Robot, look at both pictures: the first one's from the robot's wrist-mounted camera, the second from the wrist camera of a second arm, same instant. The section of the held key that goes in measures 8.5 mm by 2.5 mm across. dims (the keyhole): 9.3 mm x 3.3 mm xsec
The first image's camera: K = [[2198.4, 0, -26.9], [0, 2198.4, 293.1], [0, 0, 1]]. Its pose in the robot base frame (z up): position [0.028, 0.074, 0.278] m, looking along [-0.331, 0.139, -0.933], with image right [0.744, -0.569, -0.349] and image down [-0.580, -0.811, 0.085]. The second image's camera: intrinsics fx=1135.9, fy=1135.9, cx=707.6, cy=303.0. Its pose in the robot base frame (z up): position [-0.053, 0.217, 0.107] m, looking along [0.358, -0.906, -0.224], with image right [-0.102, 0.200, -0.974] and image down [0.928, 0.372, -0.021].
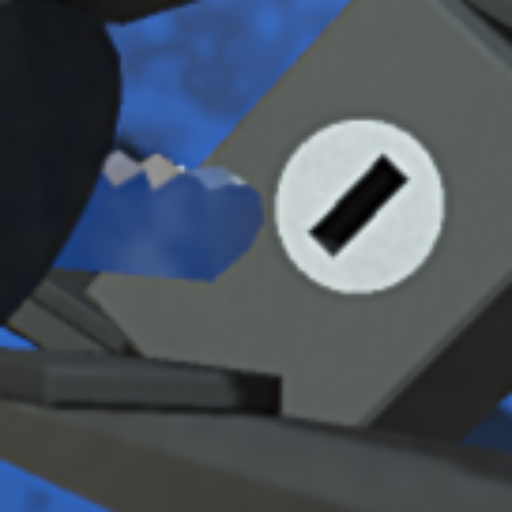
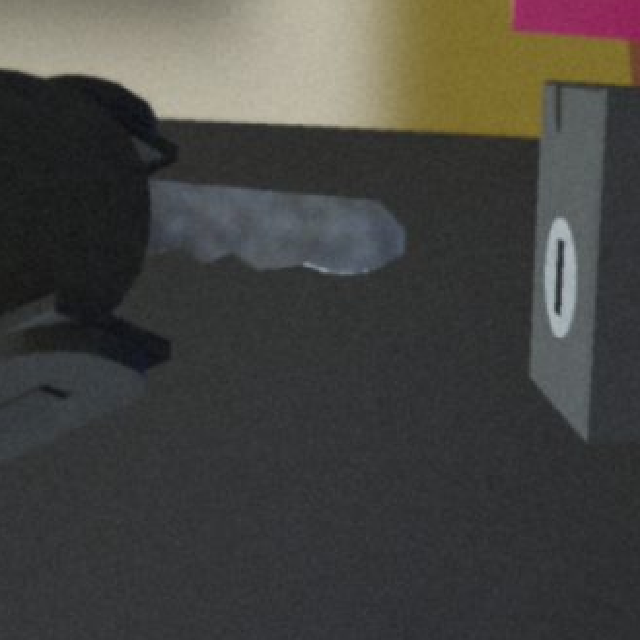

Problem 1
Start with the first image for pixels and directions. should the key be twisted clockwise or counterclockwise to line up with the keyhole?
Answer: clockwise
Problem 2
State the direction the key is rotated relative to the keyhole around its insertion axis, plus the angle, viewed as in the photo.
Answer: counterclockwise, 14°
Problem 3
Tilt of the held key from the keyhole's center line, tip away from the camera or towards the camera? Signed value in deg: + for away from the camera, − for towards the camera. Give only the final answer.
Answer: -7
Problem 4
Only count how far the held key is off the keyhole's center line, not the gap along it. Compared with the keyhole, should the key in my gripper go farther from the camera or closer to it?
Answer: It should go closer to the camera.
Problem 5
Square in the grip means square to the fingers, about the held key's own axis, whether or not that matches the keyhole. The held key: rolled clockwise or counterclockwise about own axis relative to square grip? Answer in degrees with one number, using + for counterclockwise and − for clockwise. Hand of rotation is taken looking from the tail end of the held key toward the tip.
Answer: -28
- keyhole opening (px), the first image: [358, 206]
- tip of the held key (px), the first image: [244, 227]
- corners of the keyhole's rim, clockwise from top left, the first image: [383, 152], [410, 179], [333, 259], [307, 232]
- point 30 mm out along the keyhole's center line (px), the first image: [230, 180]
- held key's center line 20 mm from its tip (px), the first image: [108, 209]
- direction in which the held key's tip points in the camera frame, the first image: [0.57, 0.04, 0.82]
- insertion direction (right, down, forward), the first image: [0.46, 0.03, 0.89]
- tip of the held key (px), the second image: [401, 242]
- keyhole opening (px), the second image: [559, 277]
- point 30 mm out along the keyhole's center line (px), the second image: [297, 277]
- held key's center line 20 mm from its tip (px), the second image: [211, 227]
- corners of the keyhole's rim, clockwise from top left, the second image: [558, 237], [565, 241], [561, 317], [554, 311]
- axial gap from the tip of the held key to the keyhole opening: 18.8 mm
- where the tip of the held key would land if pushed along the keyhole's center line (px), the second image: [562, 244]
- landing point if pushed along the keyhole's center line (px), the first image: [322, 239]
